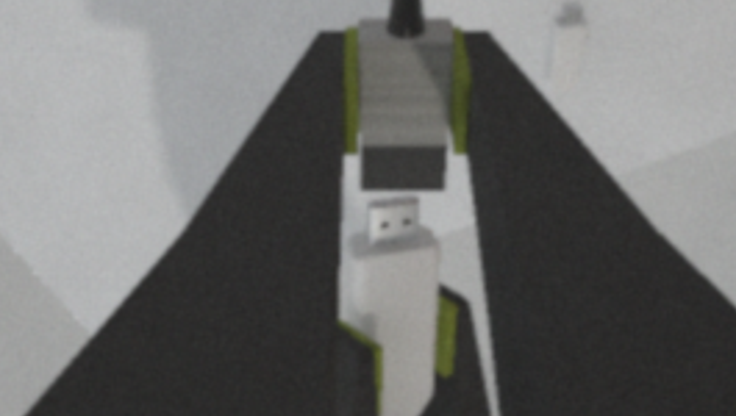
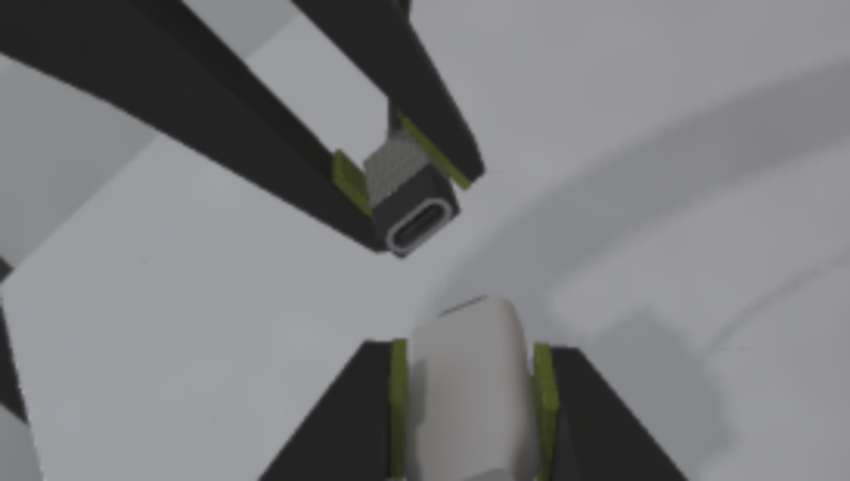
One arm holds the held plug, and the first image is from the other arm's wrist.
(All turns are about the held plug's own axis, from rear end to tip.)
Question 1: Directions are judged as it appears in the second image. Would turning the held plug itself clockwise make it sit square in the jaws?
yes
